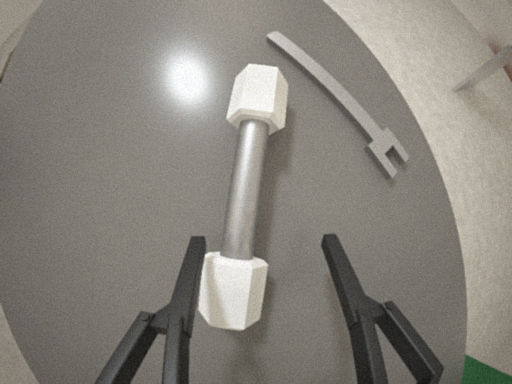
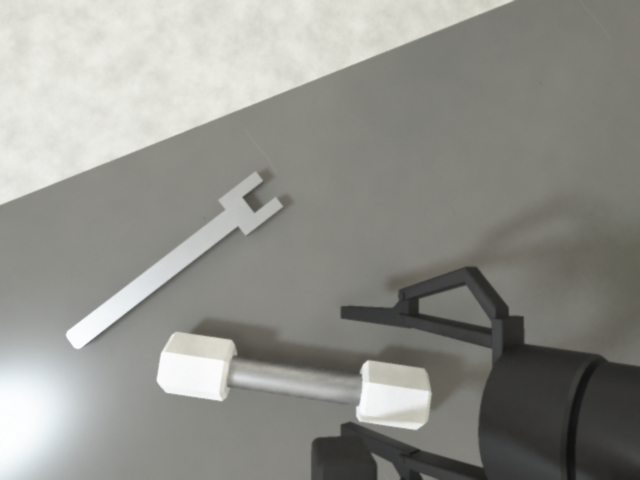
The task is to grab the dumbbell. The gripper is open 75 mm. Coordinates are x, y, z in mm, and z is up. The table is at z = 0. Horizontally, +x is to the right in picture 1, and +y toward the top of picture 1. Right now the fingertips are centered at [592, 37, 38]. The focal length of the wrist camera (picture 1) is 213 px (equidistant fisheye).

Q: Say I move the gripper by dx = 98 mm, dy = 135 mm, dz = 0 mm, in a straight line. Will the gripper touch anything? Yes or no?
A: No

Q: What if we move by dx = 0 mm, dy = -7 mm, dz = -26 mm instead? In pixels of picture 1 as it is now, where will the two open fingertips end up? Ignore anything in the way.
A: [212, 248] and [310, 246]
